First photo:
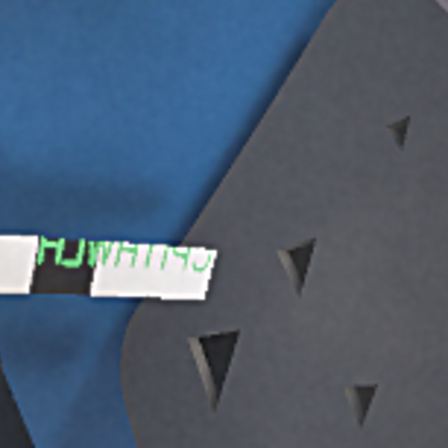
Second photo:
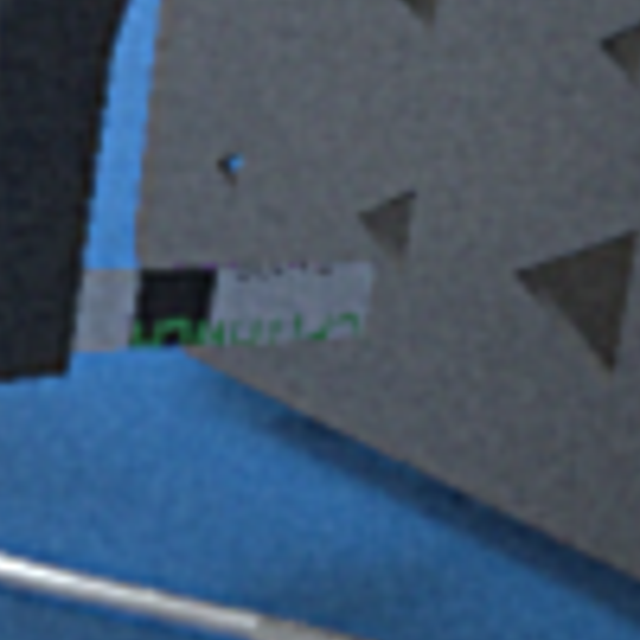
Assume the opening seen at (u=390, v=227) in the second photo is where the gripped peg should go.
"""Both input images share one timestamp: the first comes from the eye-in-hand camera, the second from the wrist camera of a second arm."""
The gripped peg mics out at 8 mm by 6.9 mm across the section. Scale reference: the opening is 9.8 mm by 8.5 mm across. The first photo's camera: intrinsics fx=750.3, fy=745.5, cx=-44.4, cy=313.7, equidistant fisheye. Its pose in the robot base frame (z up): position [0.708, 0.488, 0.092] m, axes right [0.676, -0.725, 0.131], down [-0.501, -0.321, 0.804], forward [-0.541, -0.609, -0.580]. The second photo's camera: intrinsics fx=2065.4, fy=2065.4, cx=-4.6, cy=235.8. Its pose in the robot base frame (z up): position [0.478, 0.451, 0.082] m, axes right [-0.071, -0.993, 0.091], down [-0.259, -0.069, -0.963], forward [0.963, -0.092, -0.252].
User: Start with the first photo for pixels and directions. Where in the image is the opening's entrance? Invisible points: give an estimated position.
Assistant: (297, 261)
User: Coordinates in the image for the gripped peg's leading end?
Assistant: (201, 269)
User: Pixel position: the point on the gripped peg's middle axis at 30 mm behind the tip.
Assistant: (24, 259)
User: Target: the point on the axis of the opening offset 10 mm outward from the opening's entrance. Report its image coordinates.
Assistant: (246, 256)
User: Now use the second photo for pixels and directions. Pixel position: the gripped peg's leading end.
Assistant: (354, 292)
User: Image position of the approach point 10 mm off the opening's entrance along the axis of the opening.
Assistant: (321, 233)
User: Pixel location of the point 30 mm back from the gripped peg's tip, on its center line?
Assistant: (115, 302)
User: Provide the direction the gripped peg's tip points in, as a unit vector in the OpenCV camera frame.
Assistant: [0.84, -0.02, 0.54]
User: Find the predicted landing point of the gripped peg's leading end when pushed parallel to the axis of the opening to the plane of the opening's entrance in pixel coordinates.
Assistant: (438, 283)
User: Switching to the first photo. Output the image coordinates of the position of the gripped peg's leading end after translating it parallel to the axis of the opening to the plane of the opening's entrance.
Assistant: (261, 274)
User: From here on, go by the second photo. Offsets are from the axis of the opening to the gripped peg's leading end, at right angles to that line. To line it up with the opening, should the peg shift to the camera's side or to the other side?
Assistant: the other side
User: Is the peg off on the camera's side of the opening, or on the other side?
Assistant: the camera's side
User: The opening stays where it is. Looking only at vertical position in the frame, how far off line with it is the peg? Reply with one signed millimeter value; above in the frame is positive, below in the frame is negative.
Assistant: -6 mm
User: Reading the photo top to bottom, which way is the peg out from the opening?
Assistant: Toward the bottom
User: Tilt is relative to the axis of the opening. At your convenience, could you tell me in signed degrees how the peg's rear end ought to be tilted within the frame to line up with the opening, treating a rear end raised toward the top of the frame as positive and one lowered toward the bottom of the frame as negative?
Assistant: -2.9°
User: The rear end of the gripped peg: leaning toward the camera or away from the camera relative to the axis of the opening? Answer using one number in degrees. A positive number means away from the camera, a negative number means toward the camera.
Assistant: 0.7
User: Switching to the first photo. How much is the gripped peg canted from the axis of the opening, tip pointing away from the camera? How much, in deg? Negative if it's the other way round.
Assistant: 2.9
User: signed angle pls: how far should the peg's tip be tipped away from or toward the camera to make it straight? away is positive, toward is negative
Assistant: -2.9°
